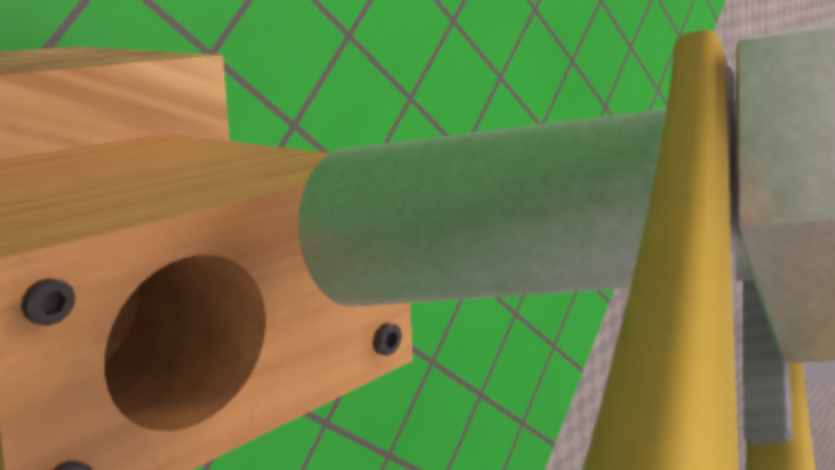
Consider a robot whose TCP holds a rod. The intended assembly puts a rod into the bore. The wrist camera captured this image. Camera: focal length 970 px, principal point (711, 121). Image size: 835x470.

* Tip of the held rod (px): (354, 226)
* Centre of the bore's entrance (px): (191, 341)
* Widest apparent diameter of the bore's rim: 190 px
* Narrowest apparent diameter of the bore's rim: 145 px
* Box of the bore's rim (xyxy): [104, 255, 265, 431]
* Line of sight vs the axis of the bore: 39°
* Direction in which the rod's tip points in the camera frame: [-0.95, 0.11, 0.29]
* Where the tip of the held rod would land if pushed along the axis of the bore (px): (287, 216)
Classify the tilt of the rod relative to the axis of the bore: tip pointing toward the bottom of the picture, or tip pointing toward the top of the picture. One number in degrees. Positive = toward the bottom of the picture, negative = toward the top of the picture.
13
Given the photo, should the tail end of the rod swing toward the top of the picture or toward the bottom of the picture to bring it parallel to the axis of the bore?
Down
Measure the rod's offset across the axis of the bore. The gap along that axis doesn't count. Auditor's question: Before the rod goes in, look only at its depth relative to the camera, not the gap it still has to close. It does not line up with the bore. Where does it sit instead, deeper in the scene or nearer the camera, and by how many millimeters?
Deeper in the scene, 8.0 mm
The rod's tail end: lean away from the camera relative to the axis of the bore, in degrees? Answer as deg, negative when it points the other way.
6
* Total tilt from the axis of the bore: 14°
